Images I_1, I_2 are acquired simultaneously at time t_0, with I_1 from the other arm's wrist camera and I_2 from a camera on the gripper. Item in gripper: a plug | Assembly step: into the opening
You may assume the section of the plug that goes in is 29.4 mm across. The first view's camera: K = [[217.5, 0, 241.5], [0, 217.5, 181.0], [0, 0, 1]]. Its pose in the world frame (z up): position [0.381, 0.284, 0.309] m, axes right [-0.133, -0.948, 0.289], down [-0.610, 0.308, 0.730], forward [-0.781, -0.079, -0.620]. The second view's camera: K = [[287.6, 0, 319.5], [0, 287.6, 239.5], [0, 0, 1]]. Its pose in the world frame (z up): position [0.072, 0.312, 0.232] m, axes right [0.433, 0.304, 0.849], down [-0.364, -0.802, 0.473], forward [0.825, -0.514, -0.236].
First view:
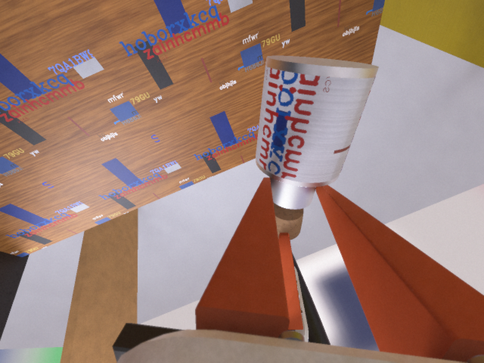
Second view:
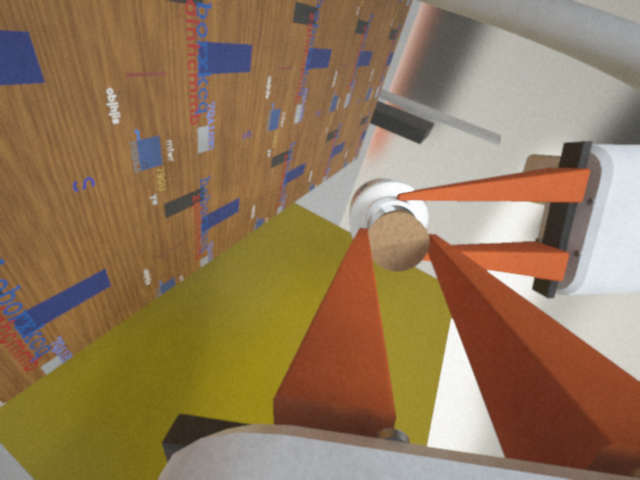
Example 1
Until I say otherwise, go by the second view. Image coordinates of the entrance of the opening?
(393, 228)

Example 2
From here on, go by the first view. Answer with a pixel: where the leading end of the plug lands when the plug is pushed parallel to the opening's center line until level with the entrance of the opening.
(289, 194)

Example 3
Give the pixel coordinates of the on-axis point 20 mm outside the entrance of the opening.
(284, 214)

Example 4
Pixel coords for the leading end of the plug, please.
(286, 207)

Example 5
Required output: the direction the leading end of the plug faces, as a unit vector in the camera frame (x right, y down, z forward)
[0.03, -0.75, -0.66]

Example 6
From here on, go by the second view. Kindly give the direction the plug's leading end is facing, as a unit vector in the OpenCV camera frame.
[0.24, -0.25, 0.94]

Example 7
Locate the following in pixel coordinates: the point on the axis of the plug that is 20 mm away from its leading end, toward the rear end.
(396, 241)

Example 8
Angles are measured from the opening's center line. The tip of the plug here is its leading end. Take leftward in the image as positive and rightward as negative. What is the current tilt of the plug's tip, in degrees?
-7.7°

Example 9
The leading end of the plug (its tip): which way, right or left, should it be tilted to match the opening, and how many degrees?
Left, 7.7°

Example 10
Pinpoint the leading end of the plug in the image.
(396, 232)

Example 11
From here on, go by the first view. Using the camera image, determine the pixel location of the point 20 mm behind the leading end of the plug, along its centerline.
(282, 223)

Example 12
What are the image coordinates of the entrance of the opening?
(289, 194)

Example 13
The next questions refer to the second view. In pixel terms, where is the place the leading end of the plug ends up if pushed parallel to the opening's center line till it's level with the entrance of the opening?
(393, 228)

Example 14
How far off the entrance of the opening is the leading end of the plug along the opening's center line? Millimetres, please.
12.3 mm
